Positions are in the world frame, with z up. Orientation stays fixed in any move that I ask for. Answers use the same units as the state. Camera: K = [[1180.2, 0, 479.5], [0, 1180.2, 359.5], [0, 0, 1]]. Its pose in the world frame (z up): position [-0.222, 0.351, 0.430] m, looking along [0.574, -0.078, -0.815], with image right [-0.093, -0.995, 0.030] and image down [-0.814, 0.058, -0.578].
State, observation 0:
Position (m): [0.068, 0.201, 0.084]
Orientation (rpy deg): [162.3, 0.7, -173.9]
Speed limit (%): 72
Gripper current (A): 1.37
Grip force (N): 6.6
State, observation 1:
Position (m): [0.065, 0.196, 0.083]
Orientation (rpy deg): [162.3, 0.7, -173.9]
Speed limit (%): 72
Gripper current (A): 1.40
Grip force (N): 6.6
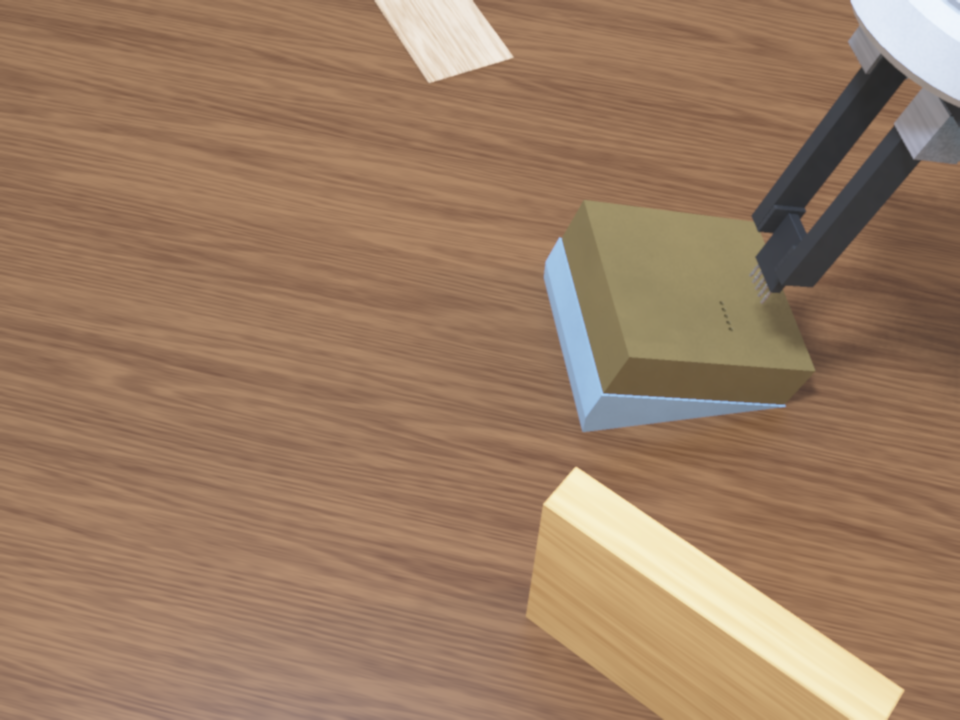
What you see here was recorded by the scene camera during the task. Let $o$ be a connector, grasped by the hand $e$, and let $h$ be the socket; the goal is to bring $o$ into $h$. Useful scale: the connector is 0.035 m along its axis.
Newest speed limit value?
72%

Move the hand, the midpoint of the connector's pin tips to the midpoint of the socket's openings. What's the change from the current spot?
[0.006, 0.006, -0.025]

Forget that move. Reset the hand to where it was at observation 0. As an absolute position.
[0.068, 0.201, 0.084]
